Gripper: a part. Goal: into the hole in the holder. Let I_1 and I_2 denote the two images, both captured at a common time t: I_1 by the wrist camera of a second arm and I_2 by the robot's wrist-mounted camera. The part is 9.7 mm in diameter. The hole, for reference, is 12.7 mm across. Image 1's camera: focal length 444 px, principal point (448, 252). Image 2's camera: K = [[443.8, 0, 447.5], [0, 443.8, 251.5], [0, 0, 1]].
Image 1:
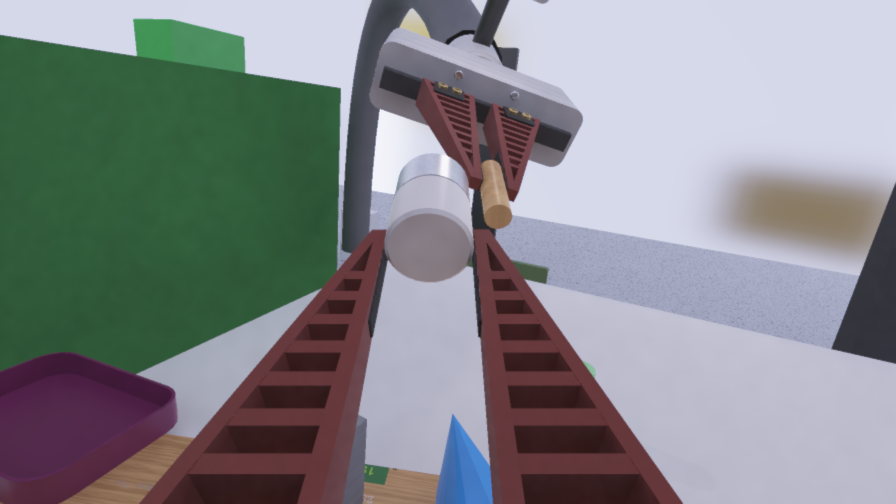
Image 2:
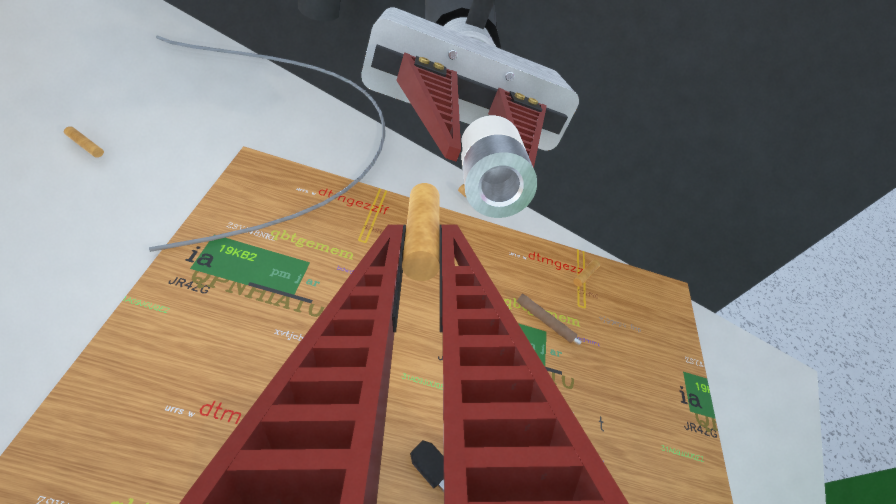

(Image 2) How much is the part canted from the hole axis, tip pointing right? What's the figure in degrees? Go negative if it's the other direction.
0.0
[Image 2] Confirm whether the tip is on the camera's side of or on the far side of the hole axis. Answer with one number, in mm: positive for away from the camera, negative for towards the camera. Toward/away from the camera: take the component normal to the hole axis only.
0.6
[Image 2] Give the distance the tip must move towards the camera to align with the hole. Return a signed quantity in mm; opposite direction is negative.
0.6
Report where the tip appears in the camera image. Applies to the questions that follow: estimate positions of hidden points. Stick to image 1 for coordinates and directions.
(498, 216)
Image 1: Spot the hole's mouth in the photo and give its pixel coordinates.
(432, 187)
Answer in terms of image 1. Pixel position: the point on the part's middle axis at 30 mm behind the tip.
(491, 180)
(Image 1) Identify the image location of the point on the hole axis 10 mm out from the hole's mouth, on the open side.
(433, 174)
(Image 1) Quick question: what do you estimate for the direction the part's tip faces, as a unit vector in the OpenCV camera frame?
[0.00, 0.56, -0.83]
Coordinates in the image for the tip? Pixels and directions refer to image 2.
(424, 196)
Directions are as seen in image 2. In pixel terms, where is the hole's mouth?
(500, 186)
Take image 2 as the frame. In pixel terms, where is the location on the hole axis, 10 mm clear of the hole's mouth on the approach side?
(504, 201)
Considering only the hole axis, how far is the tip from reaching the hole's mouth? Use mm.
0.1 mm
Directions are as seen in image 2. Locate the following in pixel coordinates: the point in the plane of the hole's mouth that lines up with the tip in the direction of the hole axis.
(424, 196)
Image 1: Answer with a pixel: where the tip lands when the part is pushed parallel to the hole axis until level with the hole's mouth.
(498, 217)
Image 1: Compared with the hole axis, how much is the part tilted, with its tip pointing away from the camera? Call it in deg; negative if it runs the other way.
0.0
